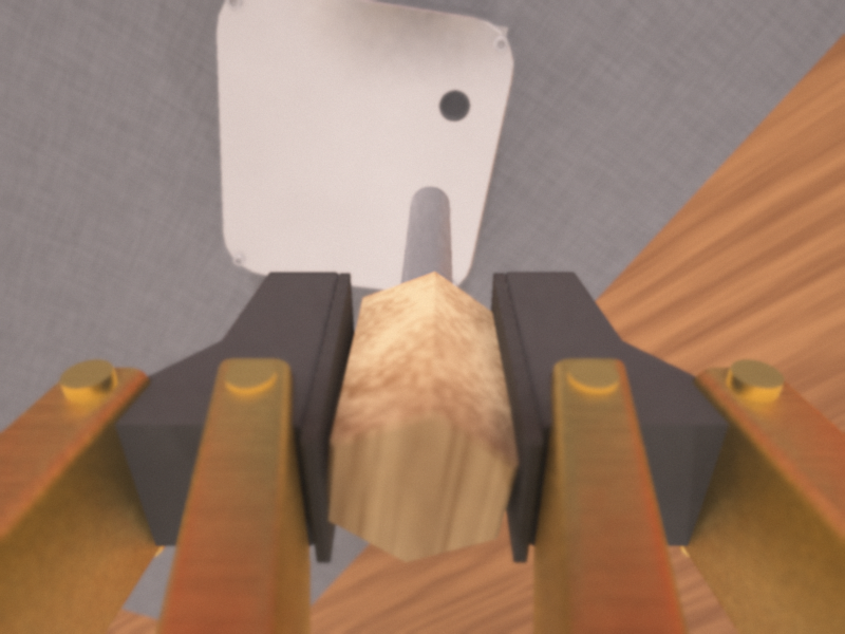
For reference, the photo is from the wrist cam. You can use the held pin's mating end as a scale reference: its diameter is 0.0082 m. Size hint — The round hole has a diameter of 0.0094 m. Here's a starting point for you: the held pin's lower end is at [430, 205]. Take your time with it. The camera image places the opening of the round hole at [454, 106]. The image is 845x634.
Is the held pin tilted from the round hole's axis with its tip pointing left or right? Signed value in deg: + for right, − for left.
1

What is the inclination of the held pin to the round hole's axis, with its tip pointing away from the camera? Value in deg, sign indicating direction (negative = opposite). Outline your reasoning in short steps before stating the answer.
Tip at [430, 205]
50 mm back along its center line: [424, 330]
If it were straight, that would be at [435, 354]
The difference has a component of 24.0 px closer to the camera
At about 5.73 px/mm, that's 24.0 / 5.73 = 4.2 mm
Its back end leans asin(4.2 / 50) = 5° that way, so its tip points farther from the camera
Answer: 5

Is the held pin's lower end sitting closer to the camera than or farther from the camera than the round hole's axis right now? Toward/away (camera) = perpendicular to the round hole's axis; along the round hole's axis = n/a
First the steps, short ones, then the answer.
Tip at [430, 205], round hole at [454, 106]
Gap along the axis ≈ 71.4 mm
Pushed straight in, it lands at [426, 104]
Its miss has a component of 4.5 px closer to the camera
Scale that way ≈ 3.37 px/mm
Offset = 4.5 / 3.37 = 1.3 mm
Answer: Closer

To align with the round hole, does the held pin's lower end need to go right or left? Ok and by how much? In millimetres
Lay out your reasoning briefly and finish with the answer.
Tip at [430, 205], round hole at [454, 106]
Gap along the axis ≈ 71.4 mm
Pushed straight in, it lands at [426, 104]
Its miss has a component of 27.7 px left
Scale that way ≈ 3.34 px/mm
Offset = 27.7 / 3.34 = 8.3 mm
Answer: Right, 8.3 mm

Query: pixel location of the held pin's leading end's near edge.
[428, 186]

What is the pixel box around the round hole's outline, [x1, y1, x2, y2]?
[439, 89, 470, 121]

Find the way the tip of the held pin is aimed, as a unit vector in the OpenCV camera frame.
[0.03, -0.50, 0.87]
